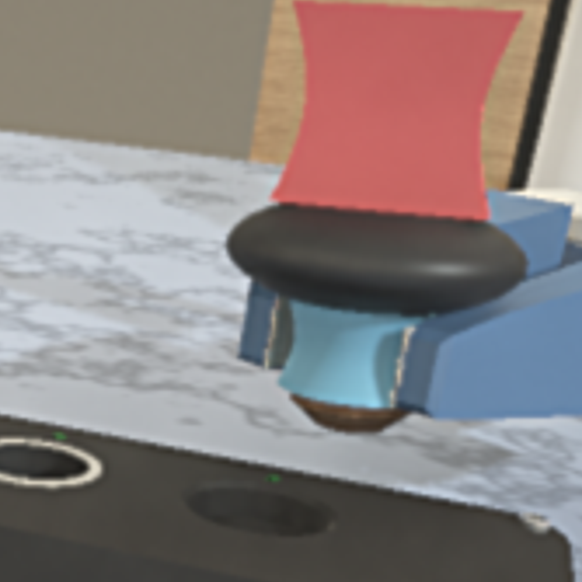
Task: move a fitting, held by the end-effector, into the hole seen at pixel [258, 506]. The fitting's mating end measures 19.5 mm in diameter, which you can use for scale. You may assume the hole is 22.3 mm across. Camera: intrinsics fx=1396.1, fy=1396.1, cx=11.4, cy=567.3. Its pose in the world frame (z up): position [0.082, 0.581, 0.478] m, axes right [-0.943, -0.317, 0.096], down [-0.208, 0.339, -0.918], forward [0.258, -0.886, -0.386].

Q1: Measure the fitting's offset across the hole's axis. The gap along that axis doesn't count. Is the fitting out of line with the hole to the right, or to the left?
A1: right

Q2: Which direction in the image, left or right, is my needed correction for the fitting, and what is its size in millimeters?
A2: Left, 11.3 mm

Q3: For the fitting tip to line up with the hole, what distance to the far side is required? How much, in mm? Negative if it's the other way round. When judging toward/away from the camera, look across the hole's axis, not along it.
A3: -15.6

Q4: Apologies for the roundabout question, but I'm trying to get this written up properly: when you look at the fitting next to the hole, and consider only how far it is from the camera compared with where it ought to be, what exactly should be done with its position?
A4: Move it closer to the camera

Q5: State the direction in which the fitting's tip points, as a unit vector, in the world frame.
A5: [-0.05, 0.03, -1.00]

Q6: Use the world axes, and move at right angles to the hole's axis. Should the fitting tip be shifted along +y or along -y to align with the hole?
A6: +y

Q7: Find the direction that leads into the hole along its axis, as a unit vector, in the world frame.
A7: [0.00, 0.00, -1.00]

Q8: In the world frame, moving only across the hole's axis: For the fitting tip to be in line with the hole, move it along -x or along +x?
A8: +x

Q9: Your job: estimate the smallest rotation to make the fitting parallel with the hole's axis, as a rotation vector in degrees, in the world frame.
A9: [-2, -3, 0]
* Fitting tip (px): [348, 425]
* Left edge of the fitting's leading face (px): [313, 421]
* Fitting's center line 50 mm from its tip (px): [396, 96]
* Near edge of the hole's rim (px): [252, 530]
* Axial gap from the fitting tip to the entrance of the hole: 10.8 mm
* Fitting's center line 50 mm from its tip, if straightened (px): [413, 98]
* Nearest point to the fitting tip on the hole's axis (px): [270, 440]
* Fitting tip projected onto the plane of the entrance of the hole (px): [336, 488]
